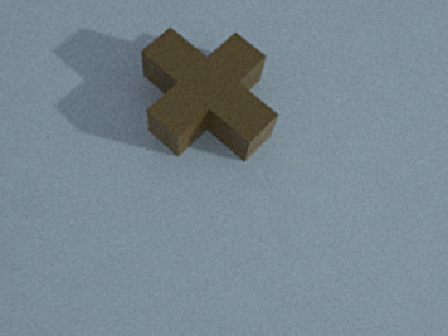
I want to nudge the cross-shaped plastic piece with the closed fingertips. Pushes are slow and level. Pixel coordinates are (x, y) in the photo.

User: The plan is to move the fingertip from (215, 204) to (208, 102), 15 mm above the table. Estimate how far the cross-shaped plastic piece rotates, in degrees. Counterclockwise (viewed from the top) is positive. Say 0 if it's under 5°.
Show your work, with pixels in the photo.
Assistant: In the photo, it goes mostly up.
The center of mass is at (207, 93).
The push's line passes through the center of mass.
Pushing up, through the center of mass, slides it with almost no turn.
Answer: 0
